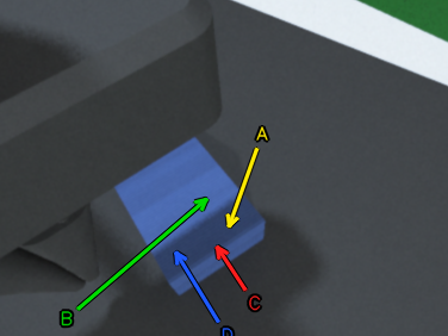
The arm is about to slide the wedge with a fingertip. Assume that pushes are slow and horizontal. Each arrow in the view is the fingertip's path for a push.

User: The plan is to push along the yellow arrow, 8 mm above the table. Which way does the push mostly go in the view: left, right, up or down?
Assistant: down

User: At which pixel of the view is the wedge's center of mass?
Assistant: (189, 212)

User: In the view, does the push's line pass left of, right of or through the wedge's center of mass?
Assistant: Right of it

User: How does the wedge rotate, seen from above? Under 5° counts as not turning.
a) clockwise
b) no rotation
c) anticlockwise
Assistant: a
